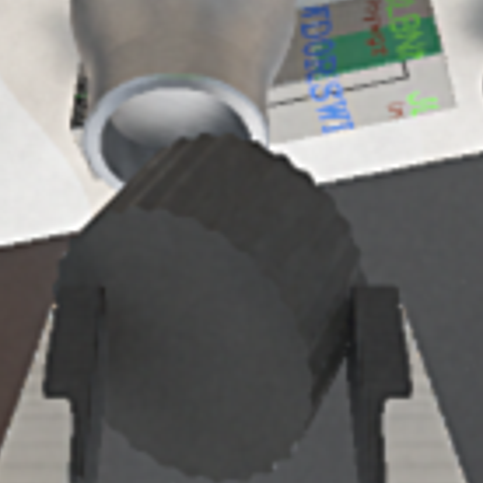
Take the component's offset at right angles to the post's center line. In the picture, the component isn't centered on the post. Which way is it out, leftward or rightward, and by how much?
Rightward, 9.6 mm
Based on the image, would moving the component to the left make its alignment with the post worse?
No
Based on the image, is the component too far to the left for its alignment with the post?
No
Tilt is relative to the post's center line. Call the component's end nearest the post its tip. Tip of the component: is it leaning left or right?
Right.
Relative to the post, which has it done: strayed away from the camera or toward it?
toward
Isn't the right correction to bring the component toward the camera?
No
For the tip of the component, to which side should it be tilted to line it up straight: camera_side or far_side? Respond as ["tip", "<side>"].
["tip", "camera_side"]
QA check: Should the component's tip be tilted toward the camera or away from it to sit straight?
The tip should be tilted 16° toward the camera.
